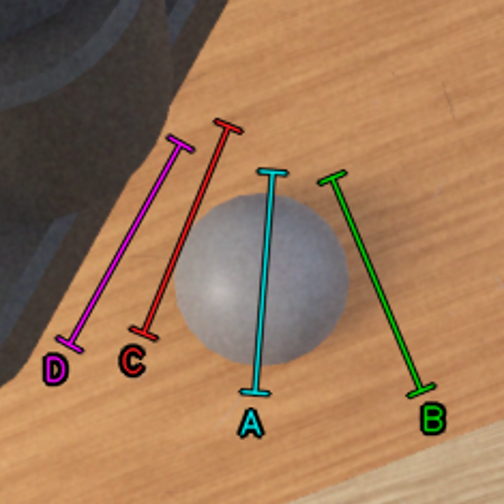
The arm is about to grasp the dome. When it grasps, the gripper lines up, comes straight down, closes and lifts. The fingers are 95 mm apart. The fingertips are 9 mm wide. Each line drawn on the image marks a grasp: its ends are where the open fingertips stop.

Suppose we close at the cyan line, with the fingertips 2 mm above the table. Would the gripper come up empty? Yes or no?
No
